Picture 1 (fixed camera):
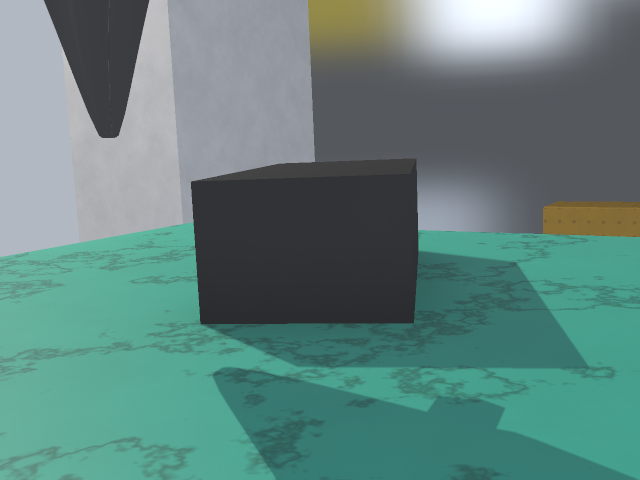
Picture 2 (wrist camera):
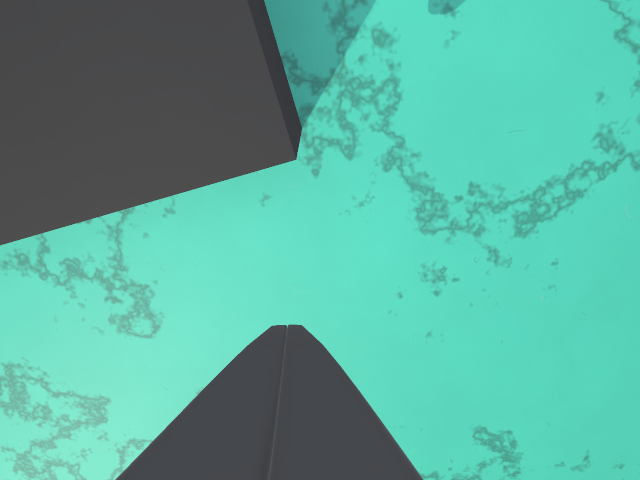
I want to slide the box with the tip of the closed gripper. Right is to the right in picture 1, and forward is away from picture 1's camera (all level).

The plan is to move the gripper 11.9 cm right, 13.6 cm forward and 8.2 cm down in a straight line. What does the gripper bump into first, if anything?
The box
